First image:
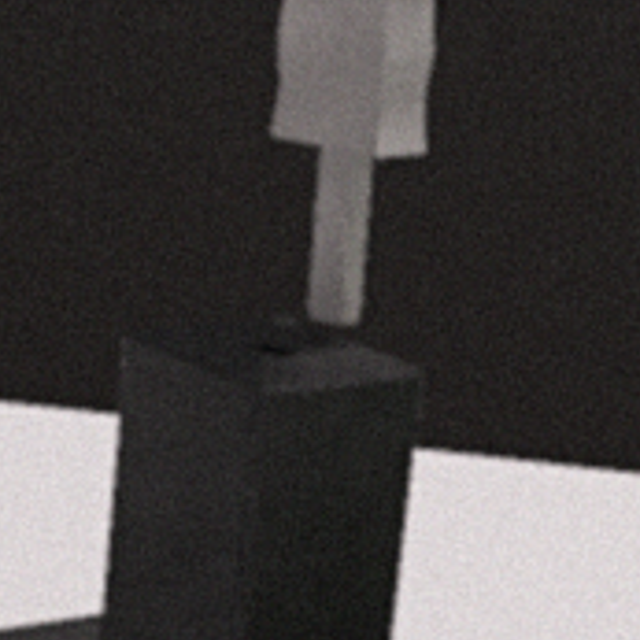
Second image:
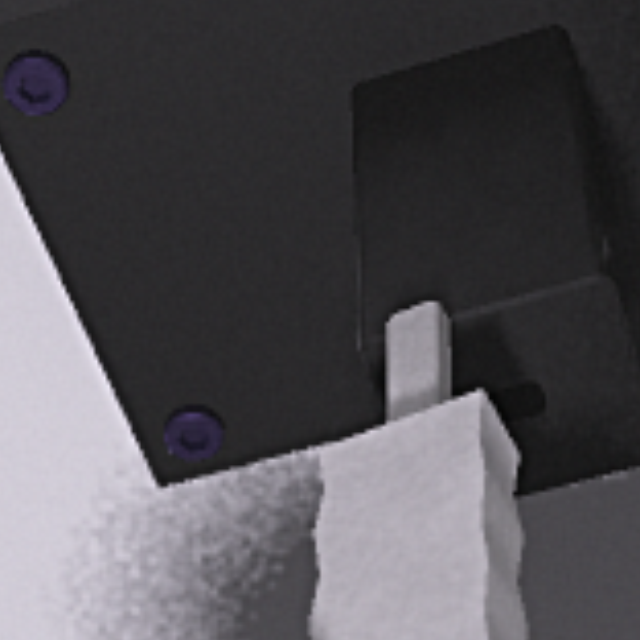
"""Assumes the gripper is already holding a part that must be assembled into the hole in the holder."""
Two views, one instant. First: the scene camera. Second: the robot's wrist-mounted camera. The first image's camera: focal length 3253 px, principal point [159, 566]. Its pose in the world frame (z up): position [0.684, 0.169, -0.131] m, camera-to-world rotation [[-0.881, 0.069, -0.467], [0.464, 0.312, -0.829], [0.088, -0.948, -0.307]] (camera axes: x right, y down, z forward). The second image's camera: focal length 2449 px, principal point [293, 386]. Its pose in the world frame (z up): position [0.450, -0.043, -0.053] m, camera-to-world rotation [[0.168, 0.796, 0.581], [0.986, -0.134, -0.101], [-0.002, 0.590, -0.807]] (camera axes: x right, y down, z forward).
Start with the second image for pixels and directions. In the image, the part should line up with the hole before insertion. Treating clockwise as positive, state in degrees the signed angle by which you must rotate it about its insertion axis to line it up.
+8°
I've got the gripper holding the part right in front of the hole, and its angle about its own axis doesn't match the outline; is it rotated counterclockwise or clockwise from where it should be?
It's rotated 8° counterclockwise from where it should be.
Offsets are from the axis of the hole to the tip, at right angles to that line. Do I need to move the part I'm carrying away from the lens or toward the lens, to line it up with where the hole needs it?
I need to move it away from the lens.
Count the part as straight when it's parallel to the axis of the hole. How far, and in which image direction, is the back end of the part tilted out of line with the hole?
2° to the left
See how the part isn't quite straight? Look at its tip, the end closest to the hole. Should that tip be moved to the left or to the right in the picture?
Left
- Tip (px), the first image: [333, 319]
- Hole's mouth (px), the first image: [274, 350]
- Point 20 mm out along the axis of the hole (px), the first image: [300, 98]
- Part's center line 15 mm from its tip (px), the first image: [348, 135]
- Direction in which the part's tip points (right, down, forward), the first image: [-0.06, 0.96, 0.27]
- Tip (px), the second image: [419, 321]
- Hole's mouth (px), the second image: [515, 404]
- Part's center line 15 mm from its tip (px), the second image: [418, 458]
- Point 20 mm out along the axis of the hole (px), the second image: [537, 591]
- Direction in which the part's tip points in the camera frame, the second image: [0.04, -0.60, 0.80]
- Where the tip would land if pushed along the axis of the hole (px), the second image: [418, 314]
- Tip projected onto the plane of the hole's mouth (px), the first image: [332, 328]
